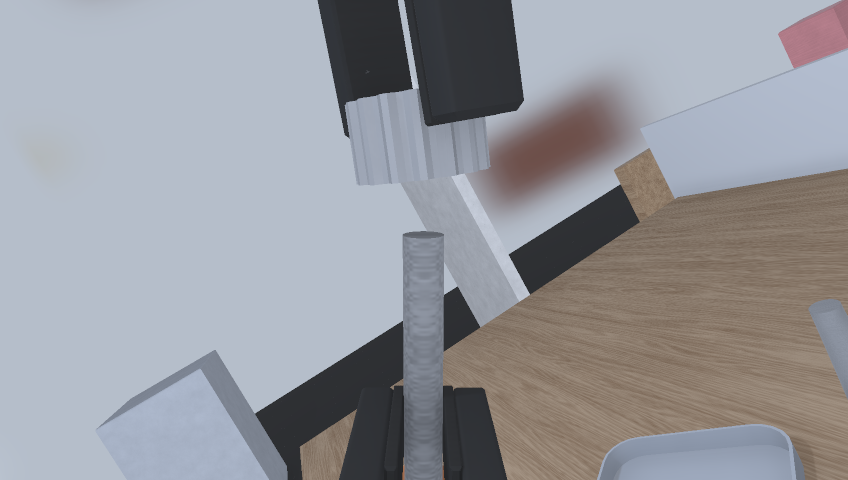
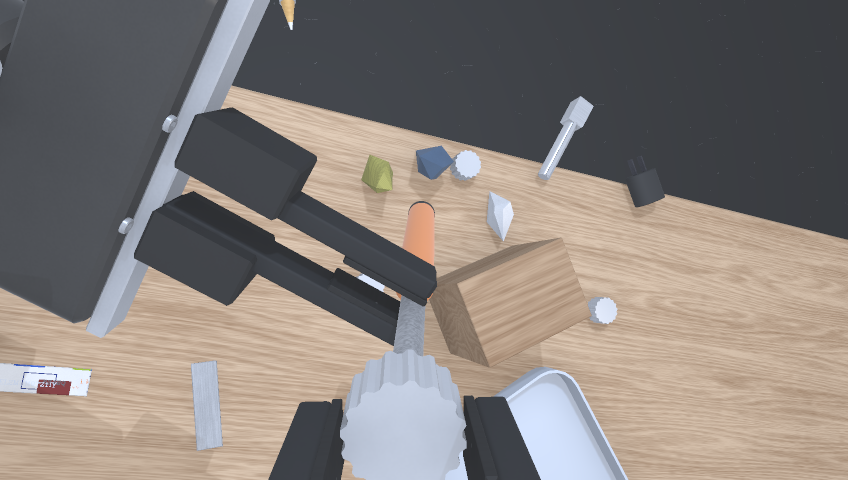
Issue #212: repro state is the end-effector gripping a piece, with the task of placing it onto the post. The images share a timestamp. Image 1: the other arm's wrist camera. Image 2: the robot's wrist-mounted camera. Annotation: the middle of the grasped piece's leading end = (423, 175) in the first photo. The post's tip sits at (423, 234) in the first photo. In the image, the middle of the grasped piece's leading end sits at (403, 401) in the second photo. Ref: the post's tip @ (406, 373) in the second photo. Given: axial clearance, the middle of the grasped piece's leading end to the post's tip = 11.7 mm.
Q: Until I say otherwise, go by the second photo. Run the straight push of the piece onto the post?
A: Not yet. Tilt the piece's tail end 3.1 degrees left and 6.7 degrees to the far side, pivoting on its leading end. Then push it straight on.
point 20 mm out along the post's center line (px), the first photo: (423, 131)
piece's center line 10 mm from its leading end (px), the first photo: (416, 123)
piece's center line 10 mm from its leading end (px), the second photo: (403, 425)
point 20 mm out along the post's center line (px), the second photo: (401, 425)
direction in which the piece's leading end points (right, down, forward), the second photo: [-0.04, -0.21, 0.98]
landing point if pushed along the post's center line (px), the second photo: (406, 373)
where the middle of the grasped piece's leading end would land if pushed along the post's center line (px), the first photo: (423, 234)
